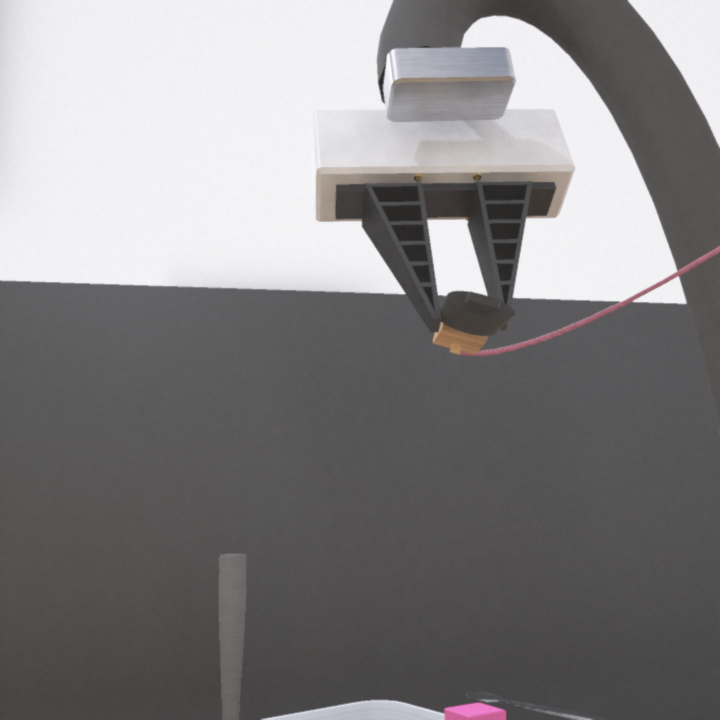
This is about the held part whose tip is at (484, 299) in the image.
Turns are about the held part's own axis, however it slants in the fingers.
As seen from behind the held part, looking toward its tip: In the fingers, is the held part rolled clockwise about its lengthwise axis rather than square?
no
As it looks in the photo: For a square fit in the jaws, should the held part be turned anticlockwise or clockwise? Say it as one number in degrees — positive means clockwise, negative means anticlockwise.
-17
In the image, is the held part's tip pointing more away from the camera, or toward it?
toward
